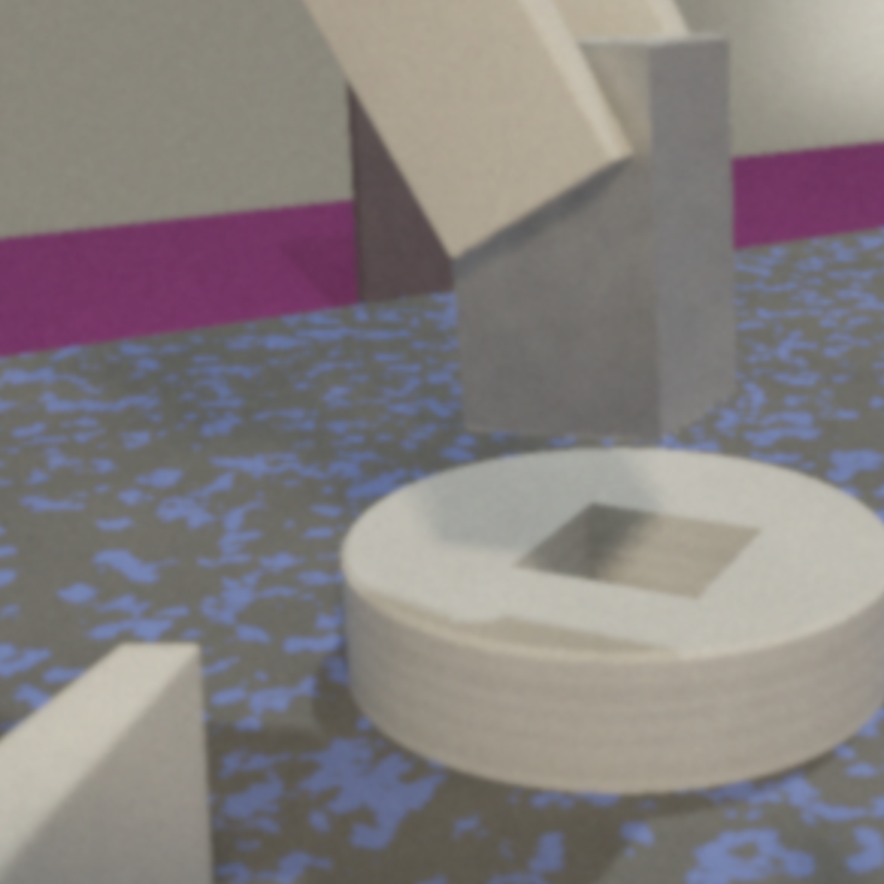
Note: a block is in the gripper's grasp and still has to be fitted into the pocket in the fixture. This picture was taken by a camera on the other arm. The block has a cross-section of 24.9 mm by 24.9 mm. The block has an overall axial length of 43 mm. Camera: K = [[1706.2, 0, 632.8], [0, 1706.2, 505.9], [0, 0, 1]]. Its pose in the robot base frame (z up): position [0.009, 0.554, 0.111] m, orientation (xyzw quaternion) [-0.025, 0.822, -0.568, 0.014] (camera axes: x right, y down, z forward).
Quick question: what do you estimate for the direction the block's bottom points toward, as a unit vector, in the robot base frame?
[-0.05, 0.07, -1.00]
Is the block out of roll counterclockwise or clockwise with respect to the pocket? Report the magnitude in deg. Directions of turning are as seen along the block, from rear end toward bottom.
0°
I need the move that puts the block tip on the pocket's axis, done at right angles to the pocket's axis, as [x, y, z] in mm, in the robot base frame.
[-3.0, -29.5, 0.0]
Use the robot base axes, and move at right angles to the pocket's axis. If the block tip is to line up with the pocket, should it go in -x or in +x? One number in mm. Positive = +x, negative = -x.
-3.0
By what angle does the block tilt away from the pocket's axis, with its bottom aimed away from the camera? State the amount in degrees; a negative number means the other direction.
-4
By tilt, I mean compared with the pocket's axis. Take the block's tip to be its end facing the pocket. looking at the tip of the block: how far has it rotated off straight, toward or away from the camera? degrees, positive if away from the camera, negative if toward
-4°
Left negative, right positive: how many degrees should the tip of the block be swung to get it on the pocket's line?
-2°
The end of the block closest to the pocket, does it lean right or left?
It leans right.
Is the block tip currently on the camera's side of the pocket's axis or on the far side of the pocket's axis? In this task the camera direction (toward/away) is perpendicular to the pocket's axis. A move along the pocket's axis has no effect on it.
Camera's side
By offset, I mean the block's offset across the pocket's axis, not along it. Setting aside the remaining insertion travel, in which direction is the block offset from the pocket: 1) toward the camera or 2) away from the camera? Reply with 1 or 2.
1
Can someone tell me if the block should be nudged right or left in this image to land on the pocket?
It should be nudged right.
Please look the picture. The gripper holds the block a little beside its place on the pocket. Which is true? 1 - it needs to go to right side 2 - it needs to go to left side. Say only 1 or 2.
1
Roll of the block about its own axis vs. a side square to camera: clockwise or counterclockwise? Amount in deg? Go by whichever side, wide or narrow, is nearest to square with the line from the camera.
Clockwise, 24°
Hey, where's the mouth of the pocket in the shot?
(640, 547)
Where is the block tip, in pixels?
(604, 412)
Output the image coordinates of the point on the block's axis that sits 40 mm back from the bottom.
(588, 69)
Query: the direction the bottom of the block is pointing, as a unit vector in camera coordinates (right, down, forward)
[0.04, 0.96, 0.28]
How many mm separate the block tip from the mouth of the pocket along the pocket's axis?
29.3 mm
